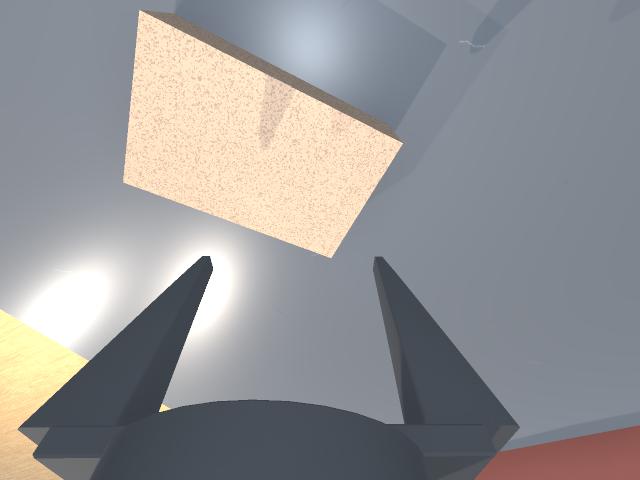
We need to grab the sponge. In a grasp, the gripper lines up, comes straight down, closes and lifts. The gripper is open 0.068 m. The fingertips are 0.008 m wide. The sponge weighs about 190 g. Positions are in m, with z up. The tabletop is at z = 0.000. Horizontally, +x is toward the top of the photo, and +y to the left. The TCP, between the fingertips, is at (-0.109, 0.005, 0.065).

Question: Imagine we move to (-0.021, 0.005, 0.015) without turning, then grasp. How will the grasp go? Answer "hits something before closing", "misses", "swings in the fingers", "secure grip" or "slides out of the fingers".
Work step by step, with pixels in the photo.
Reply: Open fingertips: (200, 2) and (376, 4)
Their height above the table: 0.015 m
Way in: clear.
Between the pads: nothing. They close 0.007 m to the side of it.
Answer: misses

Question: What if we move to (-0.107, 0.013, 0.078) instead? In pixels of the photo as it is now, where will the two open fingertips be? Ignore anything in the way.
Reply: (179, 280) and (358, 280)
